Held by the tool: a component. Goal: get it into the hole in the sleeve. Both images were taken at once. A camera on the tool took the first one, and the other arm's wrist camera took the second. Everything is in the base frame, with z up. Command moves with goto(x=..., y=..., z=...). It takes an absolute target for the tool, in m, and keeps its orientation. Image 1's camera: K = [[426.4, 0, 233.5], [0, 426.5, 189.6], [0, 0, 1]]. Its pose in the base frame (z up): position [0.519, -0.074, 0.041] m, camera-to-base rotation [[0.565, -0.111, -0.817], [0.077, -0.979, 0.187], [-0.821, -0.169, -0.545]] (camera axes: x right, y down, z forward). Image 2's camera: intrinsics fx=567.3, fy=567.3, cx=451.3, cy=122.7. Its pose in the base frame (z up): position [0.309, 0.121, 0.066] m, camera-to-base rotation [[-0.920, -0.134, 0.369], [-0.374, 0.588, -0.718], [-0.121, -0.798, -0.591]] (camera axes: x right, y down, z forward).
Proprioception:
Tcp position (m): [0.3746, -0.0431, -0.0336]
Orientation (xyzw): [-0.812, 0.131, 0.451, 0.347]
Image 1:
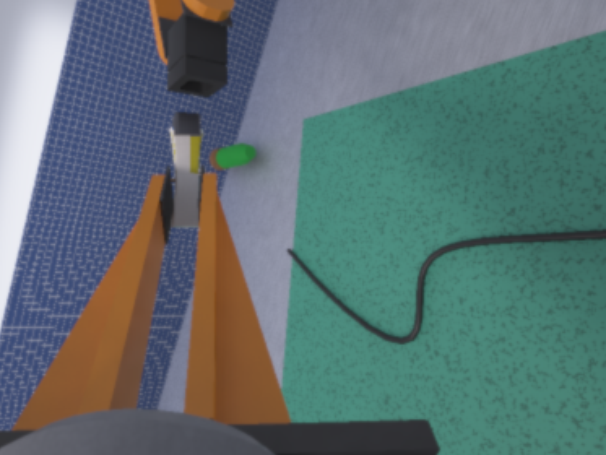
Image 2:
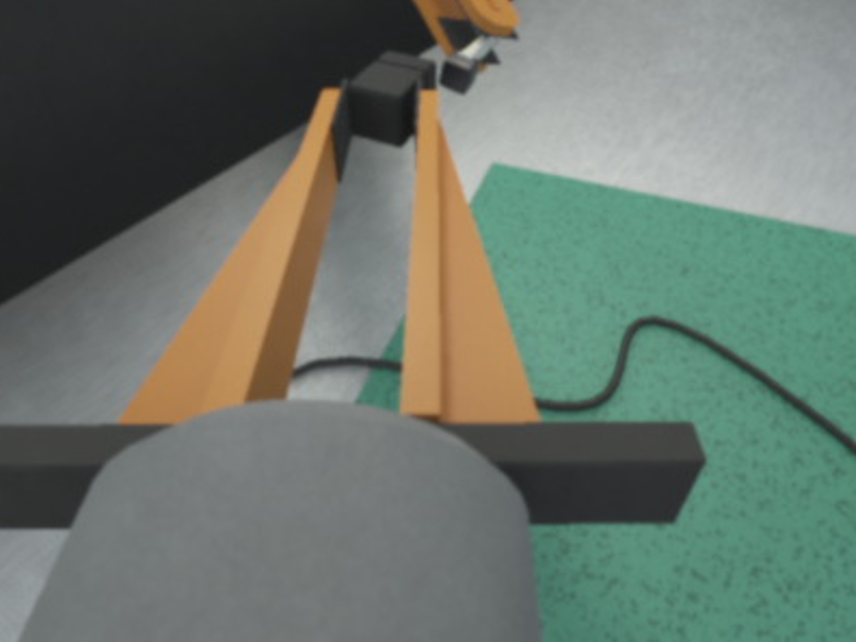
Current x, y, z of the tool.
[0.3746, -0.0431, -0.0336]
